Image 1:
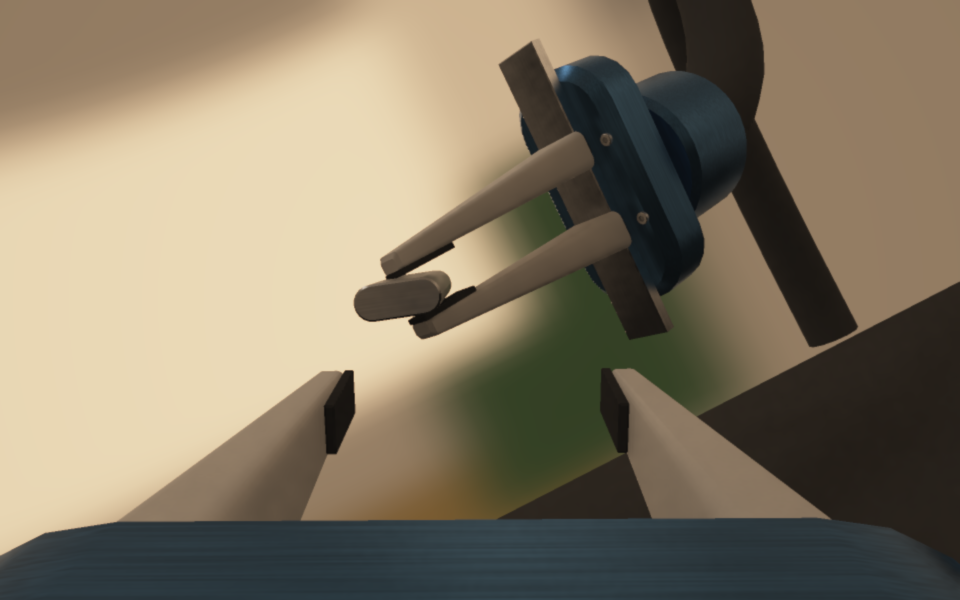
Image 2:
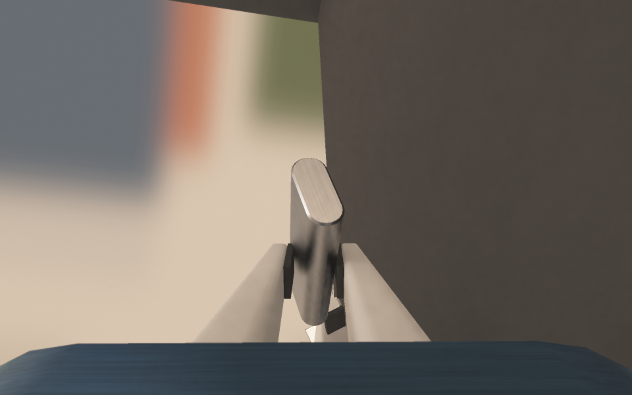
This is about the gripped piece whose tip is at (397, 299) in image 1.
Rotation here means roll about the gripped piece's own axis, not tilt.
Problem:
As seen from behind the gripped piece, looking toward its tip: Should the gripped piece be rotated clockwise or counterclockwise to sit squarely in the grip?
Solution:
Clockwise
